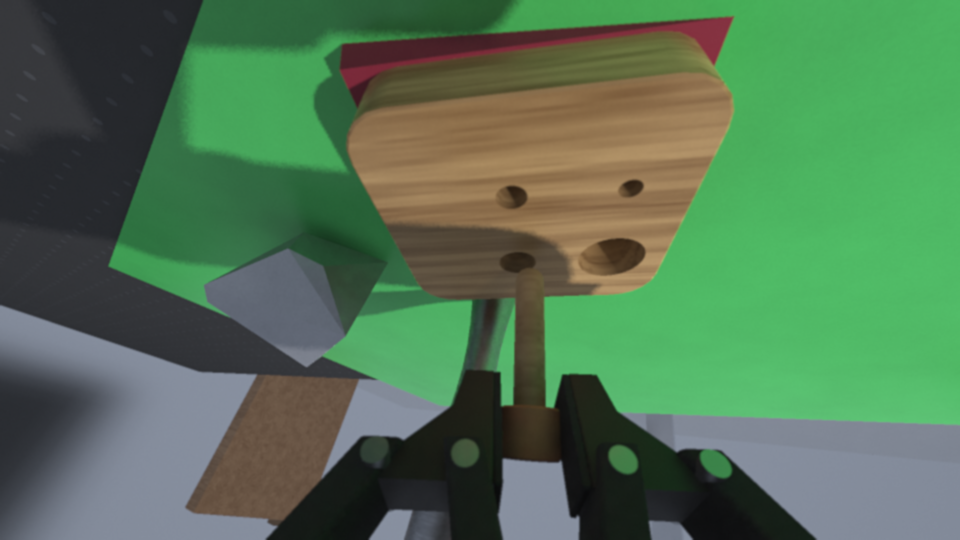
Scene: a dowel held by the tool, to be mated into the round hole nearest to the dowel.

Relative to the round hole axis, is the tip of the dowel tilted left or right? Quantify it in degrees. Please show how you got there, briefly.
Tip at (529,269)
30 mm back along its center line: (529,388)
If it were straight, that would be at (535,384)
The difference has a component of 5.6 px left
At about 4.58 px/mm, that's 5.6 / 4.58 = 1.2 mm
Its rear end leans asin(1.2 / 30) = 2° that way, so its tip points right
So: right, 2 degrees

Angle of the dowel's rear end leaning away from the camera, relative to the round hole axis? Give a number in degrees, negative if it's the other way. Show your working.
If it were straight, the dowel would be seen about 56° from end-on
It's seen about 64° from end-on
Its rear end leans 64 - 56 = 8° away from the camera, so its tip points towards the camera
So: +8

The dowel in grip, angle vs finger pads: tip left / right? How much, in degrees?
right, 2 degrees

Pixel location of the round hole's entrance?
(517,262)

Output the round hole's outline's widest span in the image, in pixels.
36 px

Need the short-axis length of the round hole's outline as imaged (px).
21 px

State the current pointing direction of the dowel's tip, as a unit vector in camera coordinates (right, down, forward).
[0.07, -0.90, 0.44]

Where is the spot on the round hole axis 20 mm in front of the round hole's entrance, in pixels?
(519,332)

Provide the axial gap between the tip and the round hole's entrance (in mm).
2.2 mm

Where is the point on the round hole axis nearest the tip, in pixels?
(517,269)

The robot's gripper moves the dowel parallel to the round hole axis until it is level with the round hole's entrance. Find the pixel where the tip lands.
(529,262)
